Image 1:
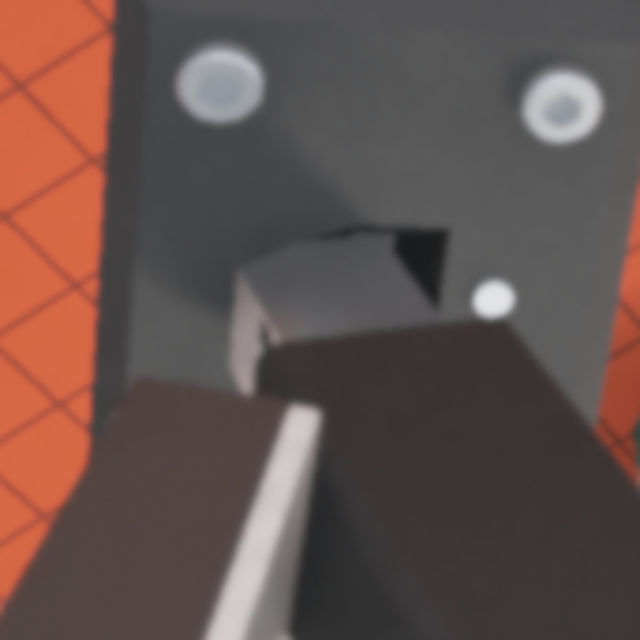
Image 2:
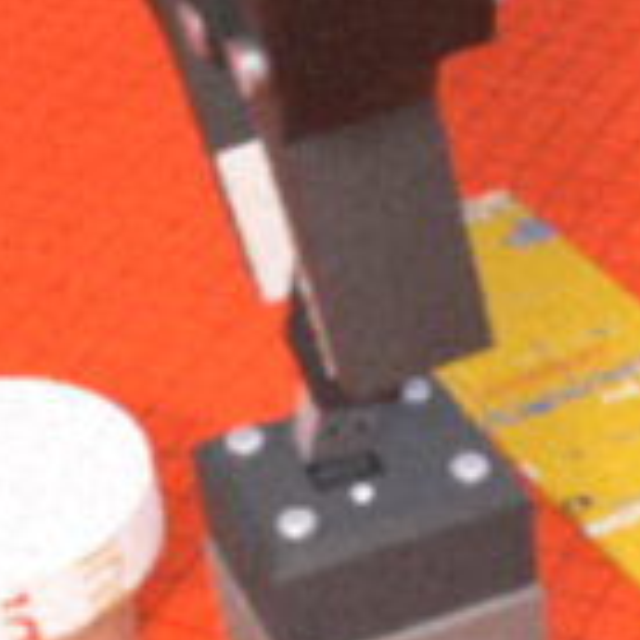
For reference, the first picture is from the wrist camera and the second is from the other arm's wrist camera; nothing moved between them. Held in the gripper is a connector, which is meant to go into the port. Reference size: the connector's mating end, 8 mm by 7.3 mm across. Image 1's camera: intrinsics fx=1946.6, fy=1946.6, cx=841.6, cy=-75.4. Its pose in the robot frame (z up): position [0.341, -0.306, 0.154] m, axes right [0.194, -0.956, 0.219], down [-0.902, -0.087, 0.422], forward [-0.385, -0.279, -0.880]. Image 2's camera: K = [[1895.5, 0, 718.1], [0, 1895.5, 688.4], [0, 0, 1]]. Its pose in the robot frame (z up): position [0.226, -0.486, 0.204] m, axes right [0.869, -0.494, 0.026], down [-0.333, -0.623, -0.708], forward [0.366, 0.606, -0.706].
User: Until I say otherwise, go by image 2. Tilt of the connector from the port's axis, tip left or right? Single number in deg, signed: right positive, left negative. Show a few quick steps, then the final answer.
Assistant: Tip at (329, 436)
10 mm back along its center line: (340, 380)
If it were straight, that would be at (318, 366)
The difference has a component of 19.1 px right
At about 8.93 px/mm, that's 19.1 / 8.93 = 2.1 mm
Its back end leans asin(2.1 / 10) = 12° that way, so its tip points left
=> -12
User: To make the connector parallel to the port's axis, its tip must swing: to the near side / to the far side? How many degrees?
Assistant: Near side, 14°
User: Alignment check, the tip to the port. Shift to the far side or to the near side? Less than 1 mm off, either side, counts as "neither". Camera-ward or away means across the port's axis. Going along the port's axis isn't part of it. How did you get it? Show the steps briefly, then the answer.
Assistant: Image 2: tip at (329, 436), port at (341, 463)
Image 1: tip at (302, 307), port at (367, 291)
Let g be the gap along the axis, d the offset away from image 2's camera, and s the offset to the right in image 2
s ≈ -0.9 mm
In image 2 it looks 3.3 mm out along the axis: 0.79 g + 0.61 d = 3.3
In image 1 it looks -3.3 mm across the axis (right is positive): -0.92 d + 0.38 s = -3.3
Solving: g = 1.7 mm, d = 3.2 mm
=> Near side
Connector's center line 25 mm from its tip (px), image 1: (472, 579)
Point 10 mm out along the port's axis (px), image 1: (368, 411)
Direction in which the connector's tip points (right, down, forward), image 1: [-0.51, -0.30, 0.81]
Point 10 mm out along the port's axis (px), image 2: (331, 393)
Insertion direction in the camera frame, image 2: [-0.03, 0.71, 0.71]
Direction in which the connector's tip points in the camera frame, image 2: [-0.29, 0.54, 0.79]
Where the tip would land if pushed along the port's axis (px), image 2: (330, 447)
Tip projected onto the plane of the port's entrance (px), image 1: (303, 289)
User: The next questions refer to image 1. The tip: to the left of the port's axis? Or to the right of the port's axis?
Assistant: Left
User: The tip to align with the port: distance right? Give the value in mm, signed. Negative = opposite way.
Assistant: 3.3
